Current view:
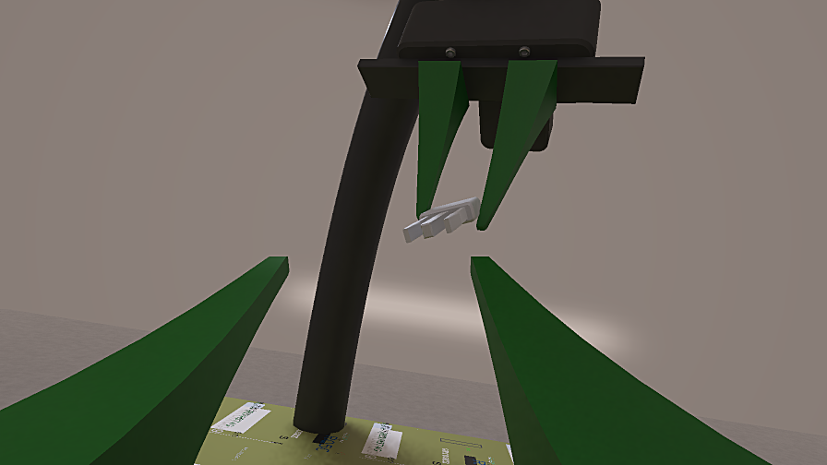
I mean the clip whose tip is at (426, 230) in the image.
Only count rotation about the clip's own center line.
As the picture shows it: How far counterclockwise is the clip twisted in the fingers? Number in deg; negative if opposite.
+19
